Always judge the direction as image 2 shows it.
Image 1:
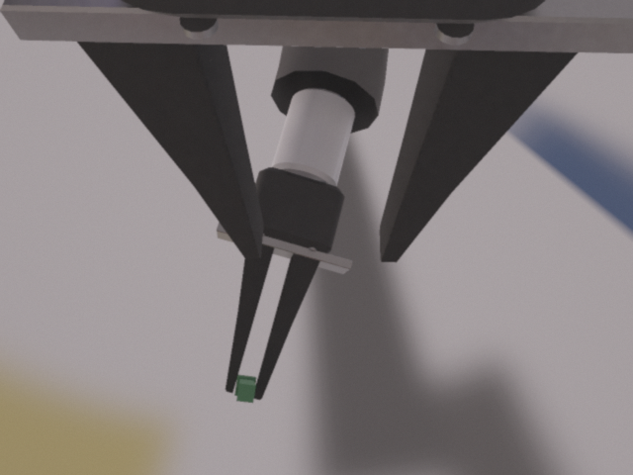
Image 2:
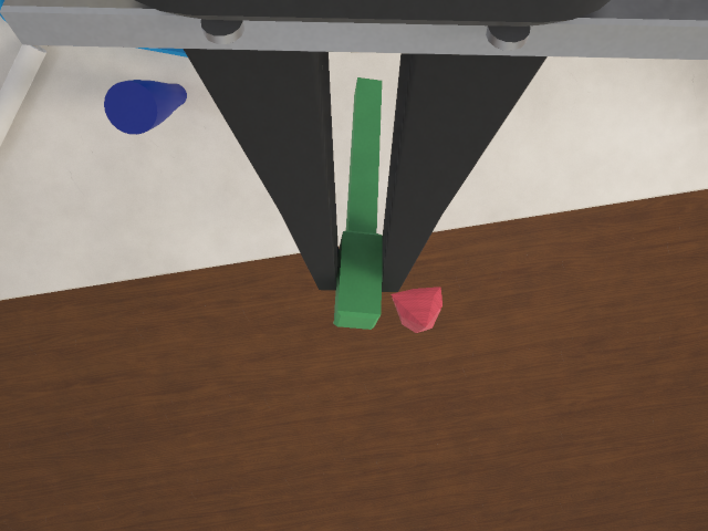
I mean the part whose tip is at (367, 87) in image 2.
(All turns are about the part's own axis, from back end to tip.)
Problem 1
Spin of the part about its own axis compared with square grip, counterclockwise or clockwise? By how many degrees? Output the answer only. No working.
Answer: Clockwise, 7 degrees
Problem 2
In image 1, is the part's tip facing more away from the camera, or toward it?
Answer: Toward
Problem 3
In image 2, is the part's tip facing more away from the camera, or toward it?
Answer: Away
